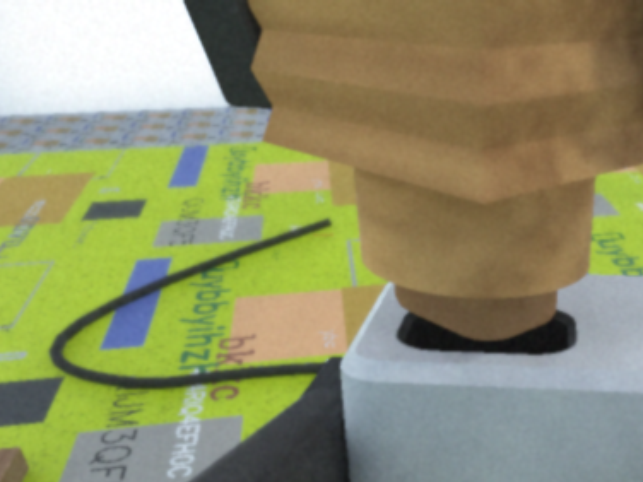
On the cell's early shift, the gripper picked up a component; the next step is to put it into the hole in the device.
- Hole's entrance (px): (488, 327)
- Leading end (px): (474, 308)
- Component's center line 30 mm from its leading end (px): (471, 49)
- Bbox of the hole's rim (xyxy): [404, 305, 569, 351]
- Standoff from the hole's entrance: 2.6 mm
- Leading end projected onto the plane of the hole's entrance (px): (474, 326)
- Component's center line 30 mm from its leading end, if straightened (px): (475, 48)
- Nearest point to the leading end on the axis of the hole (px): (488, 308)

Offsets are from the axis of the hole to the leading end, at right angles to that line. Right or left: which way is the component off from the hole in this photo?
It's off to the left.

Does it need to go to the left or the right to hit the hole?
right

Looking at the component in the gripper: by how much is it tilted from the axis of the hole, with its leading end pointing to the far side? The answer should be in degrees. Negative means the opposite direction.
2

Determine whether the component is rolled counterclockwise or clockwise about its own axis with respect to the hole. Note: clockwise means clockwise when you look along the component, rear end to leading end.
Clockwise

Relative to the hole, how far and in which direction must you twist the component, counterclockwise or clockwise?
Twist it 43° counterclockwise.

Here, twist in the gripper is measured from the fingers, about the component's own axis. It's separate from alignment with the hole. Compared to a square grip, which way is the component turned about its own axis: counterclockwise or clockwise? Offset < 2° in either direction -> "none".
Clockwise
